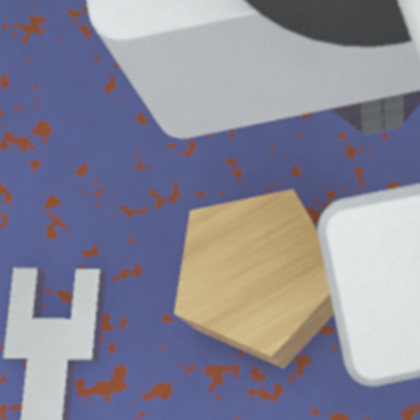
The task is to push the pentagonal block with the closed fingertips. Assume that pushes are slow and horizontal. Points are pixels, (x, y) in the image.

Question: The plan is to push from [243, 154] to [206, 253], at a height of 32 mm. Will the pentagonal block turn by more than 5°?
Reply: Yes.

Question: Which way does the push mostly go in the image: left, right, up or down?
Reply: down
